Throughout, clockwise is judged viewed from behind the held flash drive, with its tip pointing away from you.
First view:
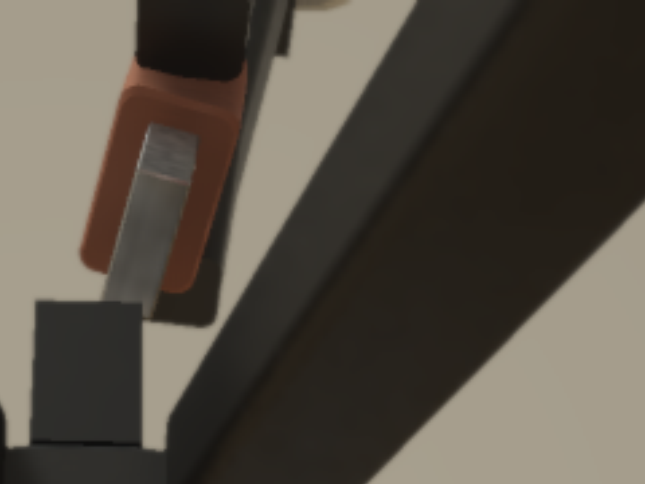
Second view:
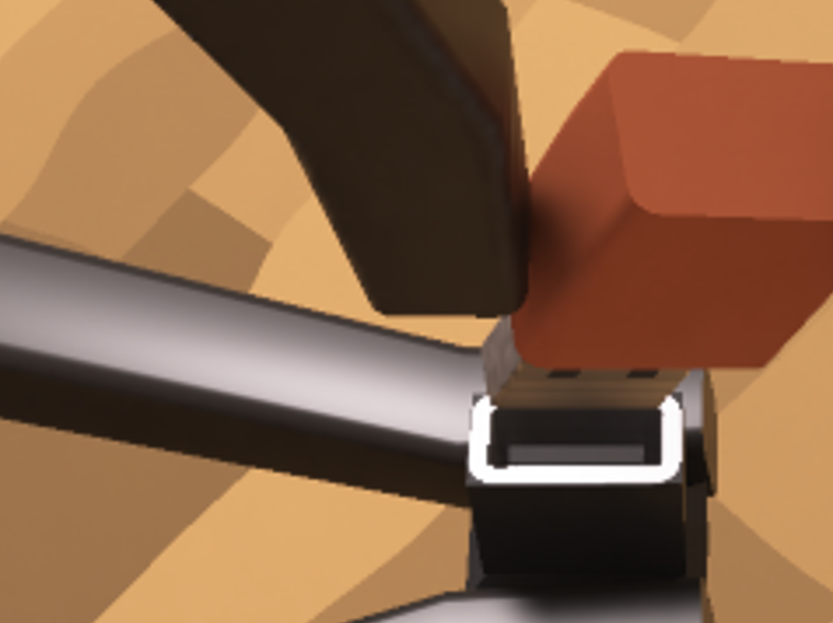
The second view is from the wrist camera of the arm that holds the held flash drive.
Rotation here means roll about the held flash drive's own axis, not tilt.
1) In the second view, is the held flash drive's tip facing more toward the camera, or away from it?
away
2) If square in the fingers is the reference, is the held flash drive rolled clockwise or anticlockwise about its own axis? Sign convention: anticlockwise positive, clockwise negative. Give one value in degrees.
10
